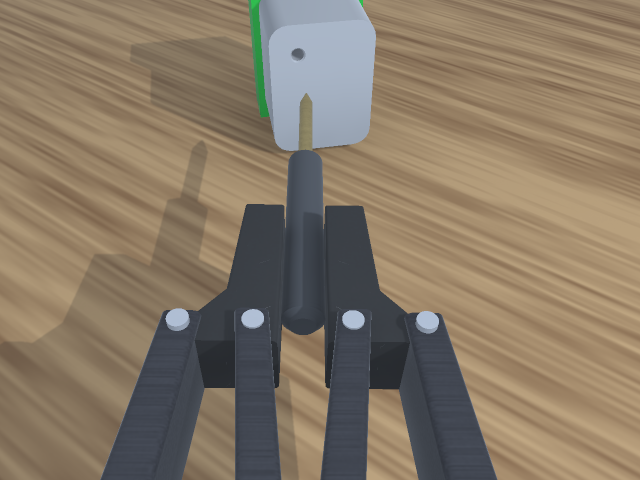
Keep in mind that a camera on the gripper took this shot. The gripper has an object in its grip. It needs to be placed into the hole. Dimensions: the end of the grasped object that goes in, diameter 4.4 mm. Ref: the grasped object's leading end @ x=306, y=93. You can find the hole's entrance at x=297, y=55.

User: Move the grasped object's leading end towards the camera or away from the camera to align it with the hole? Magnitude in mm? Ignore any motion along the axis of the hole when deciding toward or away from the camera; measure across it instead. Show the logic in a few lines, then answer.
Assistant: Tip at x=306, y=93, hole at x=297, y=55
Gap along the axis ≈ 20.7 mm
Pushed straight in, it lands at x=297, y=64
Its miss has a component of 8.5 px away from the camera
Scale that way ≈ 2.47 px/mm
Offset = 8.5 / 2.47 = 3.4 mm
Final answer: 3.4 mm towards
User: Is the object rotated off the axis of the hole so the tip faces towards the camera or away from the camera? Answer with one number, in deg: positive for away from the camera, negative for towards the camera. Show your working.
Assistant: Tip at x=306, y=93
50 mm back along its center line: x=305, y=186
If it were straight, that would be at x=335, y=184
The difference has a component of 6.1 px towards the camera
At about 2.64 px/mm, that's 6.1 / 2.64 = 2.3 mm
Its back end leans asin(2.3 / 50) = 3° that way, so its tip points away from the camera
Final answer: +3
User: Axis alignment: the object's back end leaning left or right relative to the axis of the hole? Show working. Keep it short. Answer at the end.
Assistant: Tip at x=306, y=93
50 mm back along its center line: x=305, y=186
If it were straight, that would be at x=335, y=184
The difference has a component of 29.4 px left
At about 3.48 px/mm, that's 29.4 / 3.48 = 8.4 mm
Its back end leans asin(8.4 / 50) = 10° that way, so its tip points right
Final answer: Left
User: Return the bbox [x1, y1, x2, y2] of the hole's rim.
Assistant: [291, 49, 304, 61]
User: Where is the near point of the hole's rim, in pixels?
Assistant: x=295, y=49
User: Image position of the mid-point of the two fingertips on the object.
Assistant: x=304, y=230
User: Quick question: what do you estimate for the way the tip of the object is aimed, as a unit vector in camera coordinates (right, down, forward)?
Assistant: [-0.01, -0.70, 0.71]
